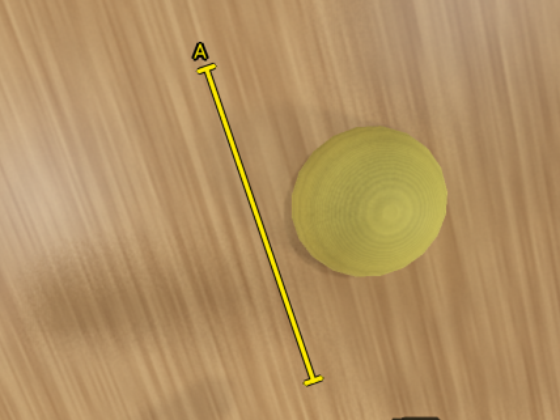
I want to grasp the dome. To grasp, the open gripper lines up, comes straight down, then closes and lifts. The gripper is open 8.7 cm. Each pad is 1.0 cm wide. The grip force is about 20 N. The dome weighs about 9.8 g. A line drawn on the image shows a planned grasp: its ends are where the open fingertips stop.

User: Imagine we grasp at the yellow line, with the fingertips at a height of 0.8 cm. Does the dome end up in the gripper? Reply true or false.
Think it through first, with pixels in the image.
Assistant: Open fingertips: (206, 68) and (313, 380)
Way in: clear.
Between the pads: nothing. They close 0.6 cm to the side of it.
Answer: false
